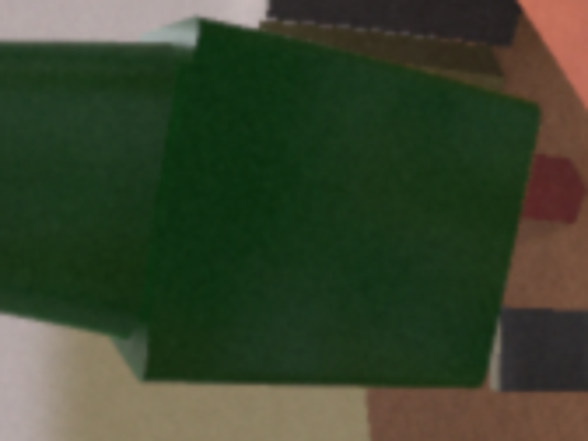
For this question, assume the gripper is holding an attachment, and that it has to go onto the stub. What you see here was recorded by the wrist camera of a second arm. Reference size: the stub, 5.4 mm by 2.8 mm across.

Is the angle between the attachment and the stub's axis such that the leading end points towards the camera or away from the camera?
Away
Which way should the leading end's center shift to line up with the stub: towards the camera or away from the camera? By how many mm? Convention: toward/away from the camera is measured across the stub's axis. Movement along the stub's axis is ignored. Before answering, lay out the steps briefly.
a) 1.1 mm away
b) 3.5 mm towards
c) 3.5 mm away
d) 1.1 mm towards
Leading end at (449, 229), stub at (495, 348)
Gap along the axis ≈ 3.8 mm
Pushed straight on, it lands at (512, 233)
Its miss has a component of 11.6 px towards the camera
Scale that way ≈ 3.3 px/mm
Offset = 11.6 / 3.3 = 3.5 mm
Answer: c
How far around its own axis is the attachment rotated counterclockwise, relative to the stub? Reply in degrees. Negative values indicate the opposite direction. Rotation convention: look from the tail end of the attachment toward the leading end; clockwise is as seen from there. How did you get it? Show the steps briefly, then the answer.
Across its leading end, its midline runs from (424, 359) to (477, 97)
Matched to the stub, that would run from (442, 365) to (457, 101)
So it's rolled about 15° clockwise
Answer: -15
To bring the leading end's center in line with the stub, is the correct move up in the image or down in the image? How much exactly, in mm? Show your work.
Leading end at (449, 229), stub at (495, 348)
Gap along the axis ≈ 3.8 mm
Pushed straight on, it lands at (512, 233)
Its miss has a component of 116.3 px up in the image
Scale that way ≈ 15.87 px/mm
Offset = 116.3 / 15.87 = 7.3 mm
Answer: 7.3 mm down
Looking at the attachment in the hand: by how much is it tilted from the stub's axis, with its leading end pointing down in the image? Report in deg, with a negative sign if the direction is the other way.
3
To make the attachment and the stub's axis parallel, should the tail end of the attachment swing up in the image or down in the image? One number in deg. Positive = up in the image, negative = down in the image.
-3
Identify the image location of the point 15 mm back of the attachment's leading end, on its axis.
(209, 196)
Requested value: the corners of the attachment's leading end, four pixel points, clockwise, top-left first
(419, 94), (549, 102), (487, 394), (373, 331)
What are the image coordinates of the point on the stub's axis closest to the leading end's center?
(436, 347)
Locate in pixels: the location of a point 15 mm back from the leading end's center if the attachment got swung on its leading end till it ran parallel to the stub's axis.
(199, 220)
